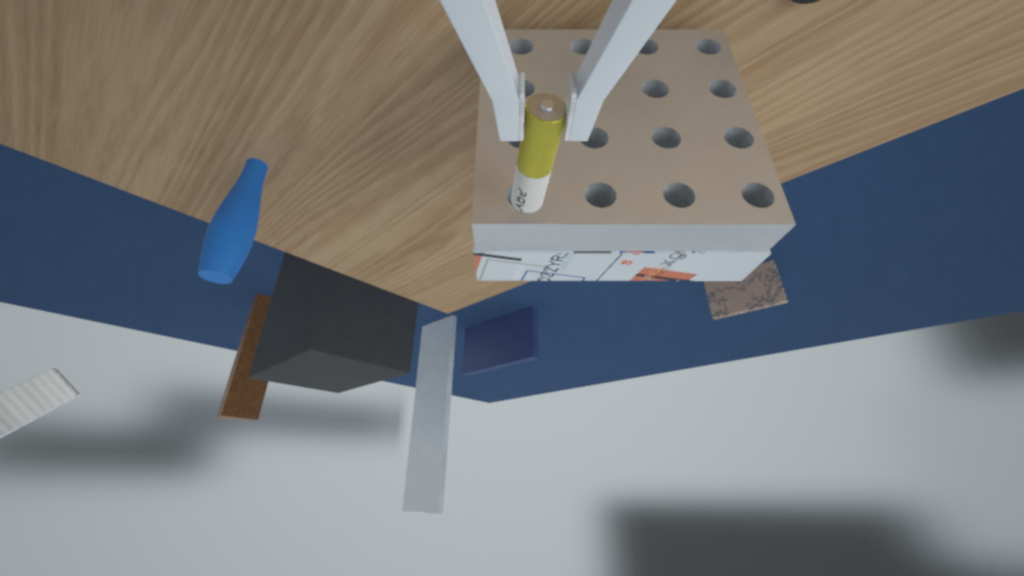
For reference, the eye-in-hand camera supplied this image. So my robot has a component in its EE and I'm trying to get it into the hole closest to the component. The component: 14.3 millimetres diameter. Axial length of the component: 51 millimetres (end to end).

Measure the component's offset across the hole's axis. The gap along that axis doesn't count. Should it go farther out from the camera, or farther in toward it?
Farther out from the camera, 13 mm.

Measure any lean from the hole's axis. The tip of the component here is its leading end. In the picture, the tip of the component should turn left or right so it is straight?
right

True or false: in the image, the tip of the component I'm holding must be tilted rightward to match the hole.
True

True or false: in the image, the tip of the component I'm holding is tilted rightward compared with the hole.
False

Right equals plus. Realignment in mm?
-2 mm

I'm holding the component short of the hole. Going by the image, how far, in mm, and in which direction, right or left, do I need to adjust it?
2 mm, left

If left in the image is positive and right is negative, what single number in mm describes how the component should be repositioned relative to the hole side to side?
+2 mm
